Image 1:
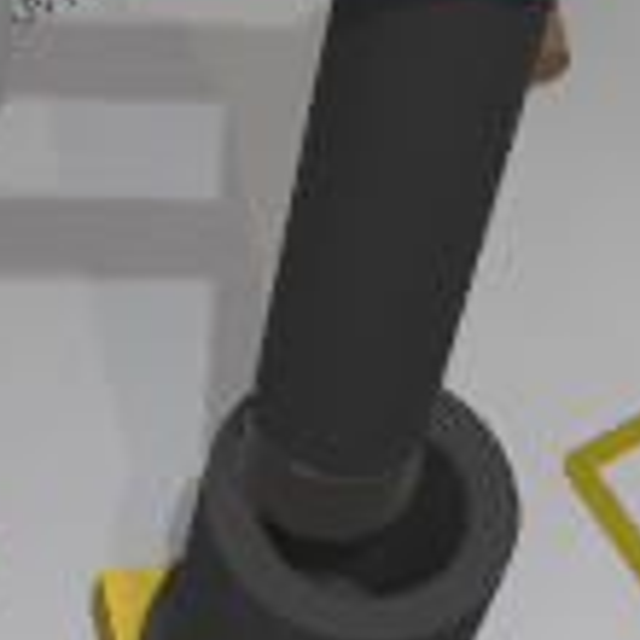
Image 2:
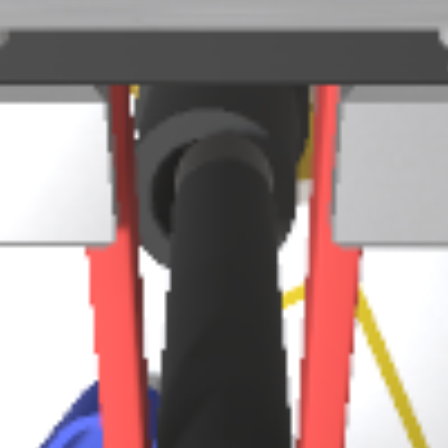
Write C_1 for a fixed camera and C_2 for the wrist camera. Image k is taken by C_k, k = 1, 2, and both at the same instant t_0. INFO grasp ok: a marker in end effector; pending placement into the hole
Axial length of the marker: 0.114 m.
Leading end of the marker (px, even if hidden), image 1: [325, 470]
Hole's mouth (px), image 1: [363, 497]
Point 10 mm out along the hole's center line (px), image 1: [382, 442]
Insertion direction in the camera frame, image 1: [-0.21, 0.53, 0.82]
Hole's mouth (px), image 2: [210, 201]
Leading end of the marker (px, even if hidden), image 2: [224, 181]
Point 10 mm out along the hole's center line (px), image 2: [206, 228]
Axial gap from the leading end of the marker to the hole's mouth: 0.6 mm
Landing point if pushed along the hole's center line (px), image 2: [224, 180]
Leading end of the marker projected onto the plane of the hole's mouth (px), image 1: [324, 473]
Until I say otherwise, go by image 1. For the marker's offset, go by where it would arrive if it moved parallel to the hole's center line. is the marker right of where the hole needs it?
no
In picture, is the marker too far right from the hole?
No
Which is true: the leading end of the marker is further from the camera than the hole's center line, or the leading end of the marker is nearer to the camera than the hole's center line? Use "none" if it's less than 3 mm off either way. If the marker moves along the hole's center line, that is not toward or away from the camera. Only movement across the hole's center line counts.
none
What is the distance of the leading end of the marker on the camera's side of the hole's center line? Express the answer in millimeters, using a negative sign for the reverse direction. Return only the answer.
-1.1
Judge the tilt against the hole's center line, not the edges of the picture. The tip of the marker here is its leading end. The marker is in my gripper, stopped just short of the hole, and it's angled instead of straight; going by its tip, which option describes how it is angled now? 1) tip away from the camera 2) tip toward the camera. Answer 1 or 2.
2
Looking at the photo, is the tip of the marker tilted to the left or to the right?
To the right.
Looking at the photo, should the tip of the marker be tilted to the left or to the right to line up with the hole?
To the left.
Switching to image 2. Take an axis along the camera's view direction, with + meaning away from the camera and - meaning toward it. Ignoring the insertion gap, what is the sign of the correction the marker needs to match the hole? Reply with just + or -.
+
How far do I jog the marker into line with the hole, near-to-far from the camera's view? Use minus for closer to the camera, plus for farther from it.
+3.7 mm
